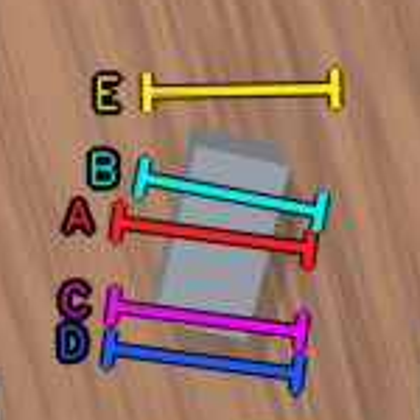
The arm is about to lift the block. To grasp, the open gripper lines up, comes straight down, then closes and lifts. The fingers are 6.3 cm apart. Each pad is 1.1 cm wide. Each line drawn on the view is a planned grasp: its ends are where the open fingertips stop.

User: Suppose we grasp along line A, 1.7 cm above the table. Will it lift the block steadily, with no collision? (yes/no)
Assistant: yes
